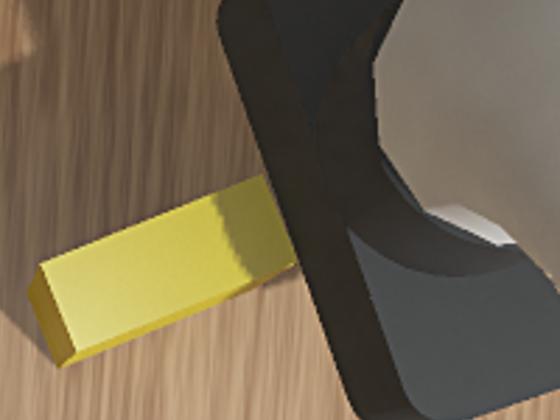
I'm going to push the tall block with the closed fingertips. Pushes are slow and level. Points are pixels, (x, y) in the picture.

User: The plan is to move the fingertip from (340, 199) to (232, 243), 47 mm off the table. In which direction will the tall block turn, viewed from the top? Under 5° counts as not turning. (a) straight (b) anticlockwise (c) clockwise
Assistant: a
